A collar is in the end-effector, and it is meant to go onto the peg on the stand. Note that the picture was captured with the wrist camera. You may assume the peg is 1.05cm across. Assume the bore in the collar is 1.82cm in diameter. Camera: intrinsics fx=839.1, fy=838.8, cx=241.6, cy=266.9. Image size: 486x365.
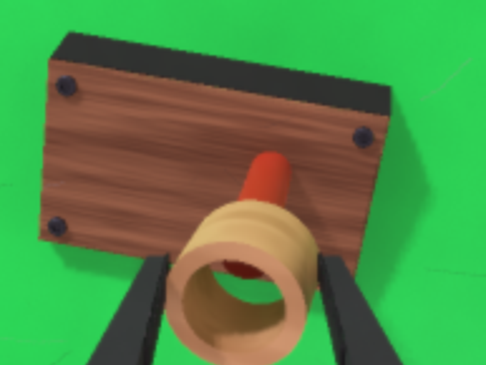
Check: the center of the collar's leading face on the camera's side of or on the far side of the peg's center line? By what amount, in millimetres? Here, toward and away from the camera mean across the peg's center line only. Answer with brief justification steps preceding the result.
Leading end at (255, 261), peg at (247, 254)
Gap along the axis ≈ 1.7 mm
Pushed straight on, it lands at (256, 257)
Its miss has a component of 1.3 px away from the camera
Scale that way ≈ 4.85 px/mm
Offset = 1.3 / 4.85 = 0.3 mm
Answer: Far side, 0.3 mm

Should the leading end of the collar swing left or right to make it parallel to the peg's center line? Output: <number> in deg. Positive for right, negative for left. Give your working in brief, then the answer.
Leading end at (255, 261)
10 mm back along its center line: (244, 285)
If it were straight, that would be at (249, 282)
The difference has a component of 4.8 px left
At about 5.61 px/mm, that's 4.8 / 5.61 = 0.9 mm
Its back end leans asin(0.9 / 10) = 5° that way, so its leading end points right
Answer: -5

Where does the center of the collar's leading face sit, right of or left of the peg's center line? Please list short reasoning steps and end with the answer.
Leading end at (255, 261), peg at (247, 254)
Gap along the axis ≈ 1.7 mm
Pushed straight on, it lands at (256, 257)
Its miss has a component of 9.9 px right
Scale that way ≈ 5.25 px/mm
Offset = 9.9 / 5.25 = 1.9 mm
Answer: Right

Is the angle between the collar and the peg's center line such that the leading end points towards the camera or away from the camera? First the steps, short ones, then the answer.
Leading end at (255, 261)
10 mm back along its center line: (244, 285)
If it were straight, that would be at (249, 282)
The difference has a component of 4.9 px away from the camera
At about 5.12 px/mm, that's 4.9 / 5.12 = 1.0 mm
Its back end leans asin(1.0 / 10) = 6° that way, so its leading end points towards the camera
Answer: Towards
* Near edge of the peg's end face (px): (253, 229)
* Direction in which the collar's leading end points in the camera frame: [0.22, -0.44, 0.87]
